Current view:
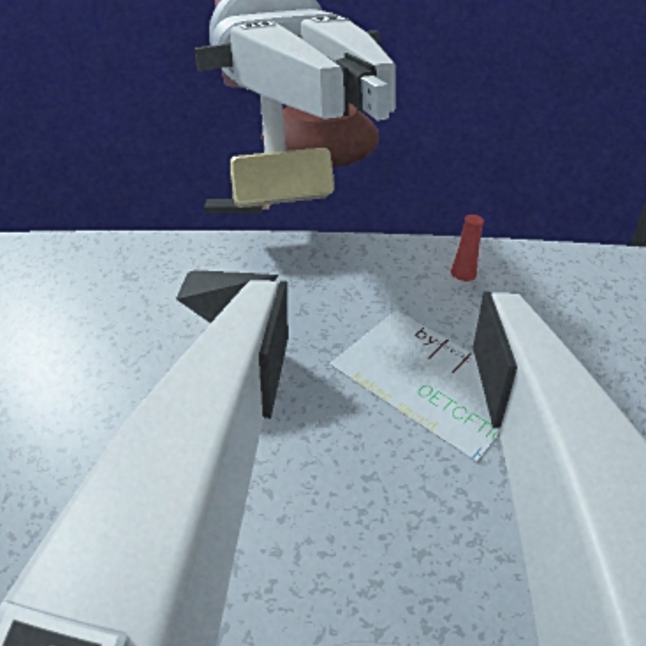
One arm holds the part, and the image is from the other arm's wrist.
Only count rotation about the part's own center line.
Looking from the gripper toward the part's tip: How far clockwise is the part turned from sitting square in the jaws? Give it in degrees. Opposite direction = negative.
+3.1
